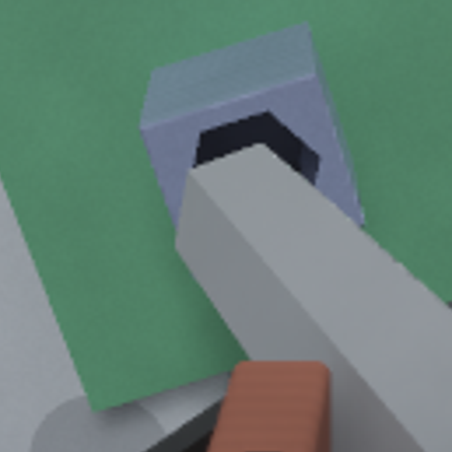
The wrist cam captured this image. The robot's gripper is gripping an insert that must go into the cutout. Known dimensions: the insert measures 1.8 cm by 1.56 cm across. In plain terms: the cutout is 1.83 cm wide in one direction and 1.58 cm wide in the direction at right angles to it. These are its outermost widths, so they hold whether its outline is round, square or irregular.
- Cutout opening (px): [253, 178]
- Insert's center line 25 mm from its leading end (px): [290, 267]
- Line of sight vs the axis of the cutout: 15°
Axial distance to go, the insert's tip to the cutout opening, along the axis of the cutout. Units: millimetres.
Unclear from nearly end-on: about 4 to 31 mm. A look from the side would settle it.
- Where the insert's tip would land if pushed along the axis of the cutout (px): [246, 160]
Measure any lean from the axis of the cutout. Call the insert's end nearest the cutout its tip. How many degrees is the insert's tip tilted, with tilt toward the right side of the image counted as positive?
-11°
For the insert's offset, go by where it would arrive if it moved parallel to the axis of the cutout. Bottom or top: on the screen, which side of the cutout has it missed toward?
top
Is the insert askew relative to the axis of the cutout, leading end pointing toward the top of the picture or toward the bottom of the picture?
Down
